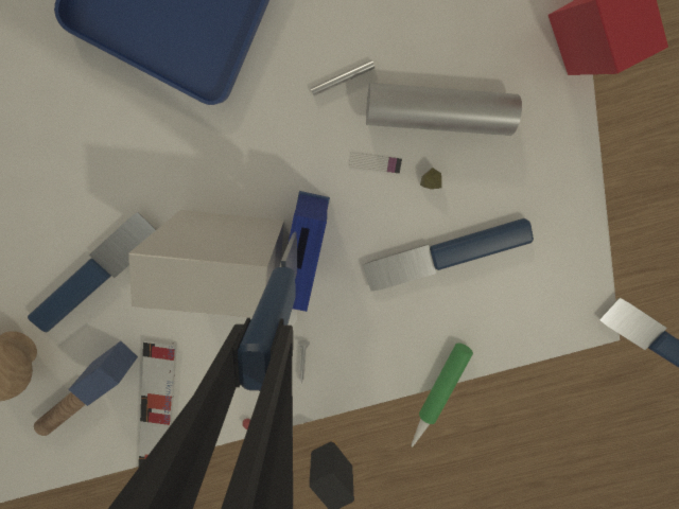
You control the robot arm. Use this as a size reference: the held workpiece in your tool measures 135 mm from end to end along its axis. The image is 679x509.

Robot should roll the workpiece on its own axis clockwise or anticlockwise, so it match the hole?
clockwise

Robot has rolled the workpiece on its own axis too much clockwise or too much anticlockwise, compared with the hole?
anticlockwise

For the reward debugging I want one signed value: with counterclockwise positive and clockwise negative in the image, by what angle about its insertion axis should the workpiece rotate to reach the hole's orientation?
-11.7°

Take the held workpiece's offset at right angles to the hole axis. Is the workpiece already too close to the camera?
Yes

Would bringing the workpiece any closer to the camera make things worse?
Yes

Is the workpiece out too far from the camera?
No

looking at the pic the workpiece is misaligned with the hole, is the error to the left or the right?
to the left

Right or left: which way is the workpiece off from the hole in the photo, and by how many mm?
Left, 3.2 mm

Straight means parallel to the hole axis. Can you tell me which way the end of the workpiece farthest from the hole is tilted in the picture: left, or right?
Left

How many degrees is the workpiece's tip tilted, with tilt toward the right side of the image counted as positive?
2.2°
